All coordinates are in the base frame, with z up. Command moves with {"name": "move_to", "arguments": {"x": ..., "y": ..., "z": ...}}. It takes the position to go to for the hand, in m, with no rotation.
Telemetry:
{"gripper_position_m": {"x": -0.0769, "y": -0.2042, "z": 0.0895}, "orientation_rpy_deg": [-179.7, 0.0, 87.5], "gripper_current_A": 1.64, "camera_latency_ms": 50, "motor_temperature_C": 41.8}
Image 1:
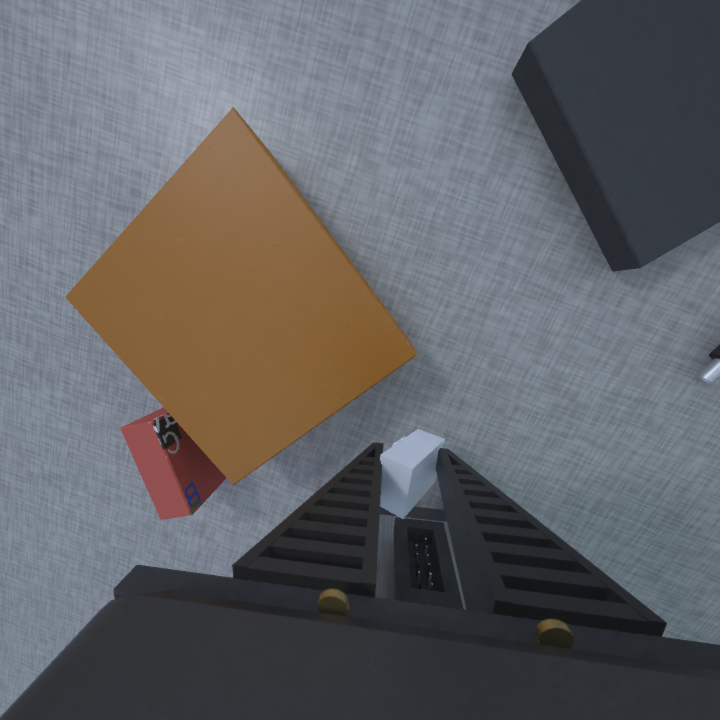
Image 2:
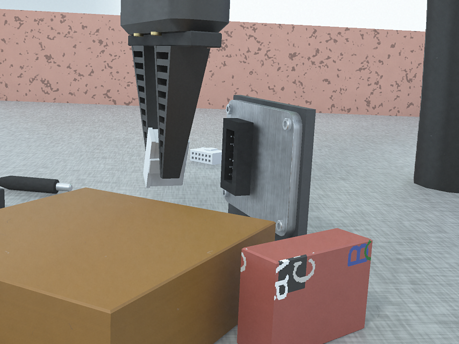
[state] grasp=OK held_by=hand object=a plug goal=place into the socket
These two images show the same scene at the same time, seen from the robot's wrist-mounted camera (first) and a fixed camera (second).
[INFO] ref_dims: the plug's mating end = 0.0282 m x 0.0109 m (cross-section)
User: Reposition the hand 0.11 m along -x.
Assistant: {"name": "move_to", "arguments": {"x": -0.1869, "y": -0.2042, "z": 0.0895}}
